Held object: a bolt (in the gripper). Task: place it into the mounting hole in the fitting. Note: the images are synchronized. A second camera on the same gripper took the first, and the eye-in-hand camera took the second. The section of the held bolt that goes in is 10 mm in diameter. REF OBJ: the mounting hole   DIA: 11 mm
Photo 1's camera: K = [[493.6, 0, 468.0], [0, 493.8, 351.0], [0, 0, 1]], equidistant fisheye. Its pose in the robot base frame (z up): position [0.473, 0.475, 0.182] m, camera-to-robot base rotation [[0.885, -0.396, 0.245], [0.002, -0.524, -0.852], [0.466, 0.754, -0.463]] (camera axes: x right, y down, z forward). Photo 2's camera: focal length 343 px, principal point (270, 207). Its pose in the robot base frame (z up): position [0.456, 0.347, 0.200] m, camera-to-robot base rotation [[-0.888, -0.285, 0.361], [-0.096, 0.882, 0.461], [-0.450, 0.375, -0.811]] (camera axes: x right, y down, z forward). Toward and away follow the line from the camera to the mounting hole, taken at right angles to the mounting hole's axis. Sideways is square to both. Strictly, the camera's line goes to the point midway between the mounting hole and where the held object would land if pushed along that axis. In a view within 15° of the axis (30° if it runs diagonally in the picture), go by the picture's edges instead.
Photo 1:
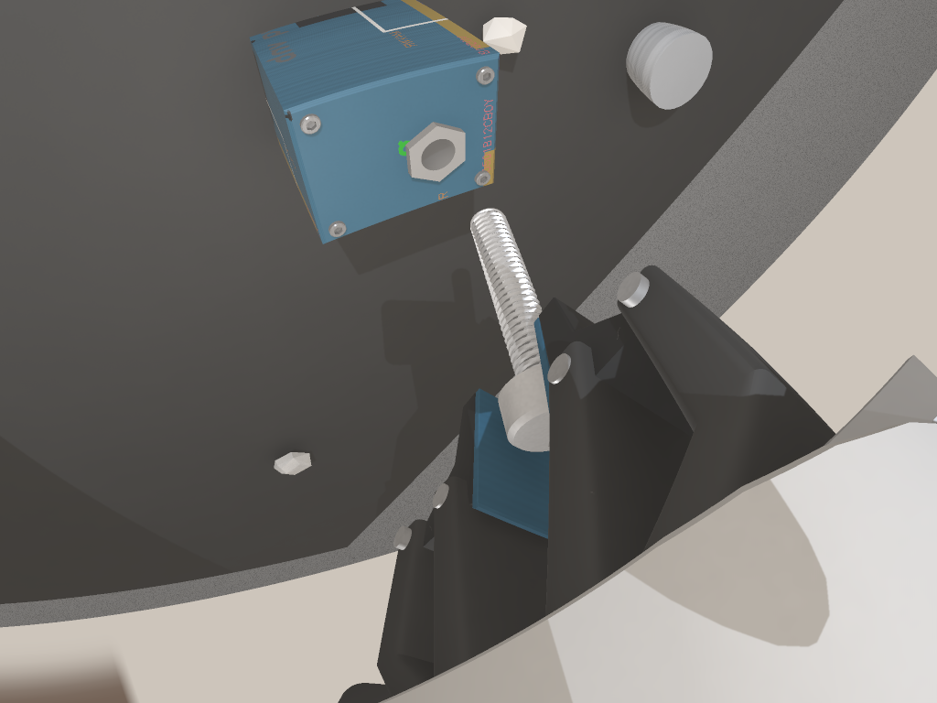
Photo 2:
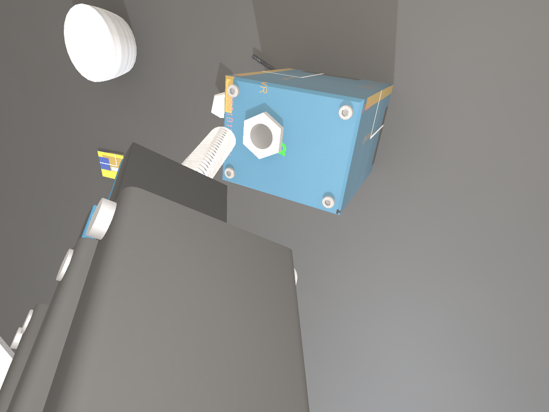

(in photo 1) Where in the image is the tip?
(487, 222)
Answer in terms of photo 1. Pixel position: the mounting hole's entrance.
(438, 154)
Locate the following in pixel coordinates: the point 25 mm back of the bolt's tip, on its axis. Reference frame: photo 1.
(510, 286)
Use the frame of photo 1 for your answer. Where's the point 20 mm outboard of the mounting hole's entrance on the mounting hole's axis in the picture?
(470, 192)
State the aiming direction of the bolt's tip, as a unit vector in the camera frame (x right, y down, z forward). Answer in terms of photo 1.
[-0.18, -0.78, 0.60]
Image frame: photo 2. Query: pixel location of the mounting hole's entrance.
(261, 136)
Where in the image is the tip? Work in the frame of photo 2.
(223, 139)
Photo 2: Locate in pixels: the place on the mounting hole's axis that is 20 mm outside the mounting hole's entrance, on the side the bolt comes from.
(236, 147)
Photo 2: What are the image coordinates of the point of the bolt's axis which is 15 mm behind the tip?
(209, 156)
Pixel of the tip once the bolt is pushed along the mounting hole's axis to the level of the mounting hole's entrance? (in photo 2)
(259, 125)
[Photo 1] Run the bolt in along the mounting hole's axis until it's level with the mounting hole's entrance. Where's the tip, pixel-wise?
(442, 166)
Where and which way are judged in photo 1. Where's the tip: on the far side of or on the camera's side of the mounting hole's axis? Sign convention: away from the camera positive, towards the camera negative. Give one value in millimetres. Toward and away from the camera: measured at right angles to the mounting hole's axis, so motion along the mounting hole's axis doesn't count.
+4.7
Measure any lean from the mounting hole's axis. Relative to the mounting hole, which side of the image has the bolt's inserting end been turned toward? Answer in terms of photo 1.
Right
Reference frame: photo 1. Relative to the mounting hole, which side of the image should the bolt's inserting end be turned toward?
Left
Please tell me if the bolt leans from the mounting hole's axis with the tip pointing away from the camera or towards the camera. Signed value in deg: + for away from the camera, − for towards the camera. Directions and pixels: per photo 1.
+13.8
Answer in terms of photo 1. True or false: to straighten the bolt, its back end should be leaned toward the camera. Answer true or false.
false
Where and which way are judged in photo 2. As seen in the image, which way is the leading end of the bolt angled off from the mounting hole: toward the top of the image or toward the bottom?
top
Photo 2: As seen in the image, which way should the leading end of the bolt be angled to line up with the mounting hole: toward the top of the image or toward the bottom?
bottom
